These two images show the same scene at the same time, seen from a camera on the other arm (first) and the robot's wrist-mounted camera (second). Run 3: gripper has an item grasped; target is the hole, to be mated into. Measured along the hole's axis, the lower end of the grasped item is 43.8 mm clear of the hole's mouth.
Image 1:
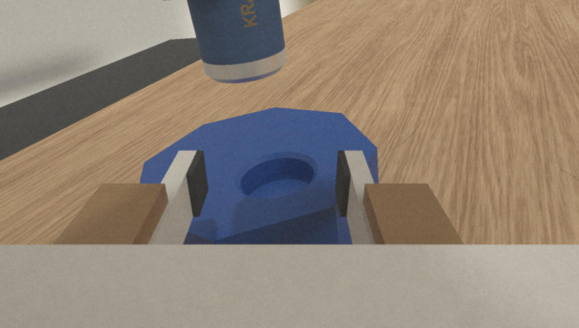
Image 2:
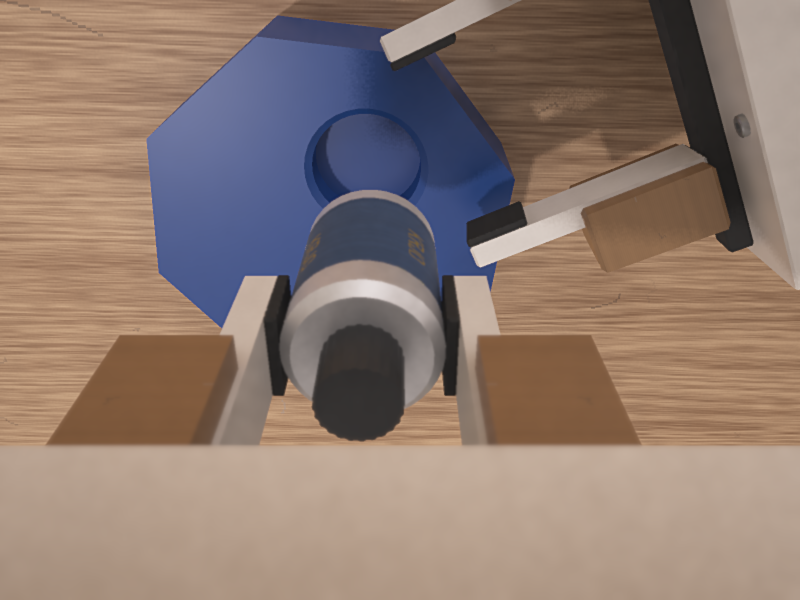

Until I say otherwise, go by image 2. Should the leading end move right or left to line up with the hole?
Left

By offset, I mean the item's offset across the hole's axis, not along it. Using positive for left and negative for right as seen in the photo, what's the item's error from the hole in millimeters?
-3 mm

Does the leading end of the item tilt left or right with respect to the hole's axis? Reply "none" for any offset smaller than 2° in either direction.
none

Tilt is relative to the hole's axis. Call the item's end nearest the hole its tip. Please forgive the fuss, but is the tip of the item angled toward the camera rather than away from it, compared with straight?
No

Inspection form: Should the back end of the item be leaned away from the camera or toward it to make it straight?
The back end should be leaned 2.2° away from the camera.
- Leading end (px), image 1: (247, 70)
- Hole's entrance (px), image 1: (275, 172)
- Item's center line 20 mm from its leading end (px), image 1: (235, 8)
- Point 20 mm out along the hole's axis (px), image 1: (266, 128)
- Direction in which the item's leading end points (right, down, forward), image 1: [0.12, 0.84, 0.53]
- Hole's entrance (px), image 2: (366, 170)
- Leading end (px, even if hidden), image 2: (371, 245)
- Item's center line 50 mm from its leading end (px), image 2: (360, 382)
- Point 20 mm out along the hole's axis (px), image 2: (362, 199)
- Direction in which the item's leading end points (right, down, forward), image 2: [0.00, -0.50, 0.87]
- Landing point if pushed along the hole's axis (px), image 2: (378, 173)
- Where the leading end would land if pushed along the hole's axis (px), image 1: (270, 177)

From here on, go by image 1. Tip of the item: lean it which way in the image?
Right
